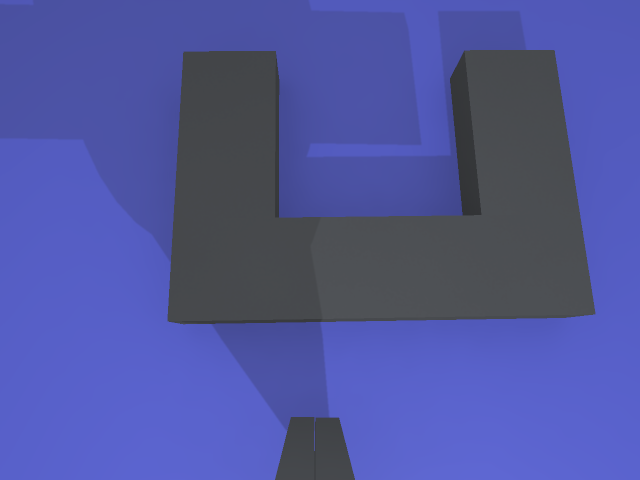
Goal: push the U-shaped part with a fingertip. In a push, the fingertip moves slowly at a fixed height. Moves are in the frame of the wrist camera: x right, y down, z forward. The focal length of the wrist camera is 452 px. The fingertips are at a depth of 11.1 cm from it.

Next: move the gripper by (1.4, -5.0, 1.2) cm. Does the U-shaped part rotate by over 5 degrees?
No.

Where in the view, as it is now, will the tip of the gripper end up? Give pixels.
(367, 233)

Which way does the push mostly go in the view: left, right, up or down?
up

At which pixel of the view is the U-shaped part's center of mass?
(374, 206)

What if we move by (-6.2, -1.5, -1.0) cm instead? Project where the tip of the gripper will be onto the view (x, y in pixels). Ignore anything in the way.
(38, 390)
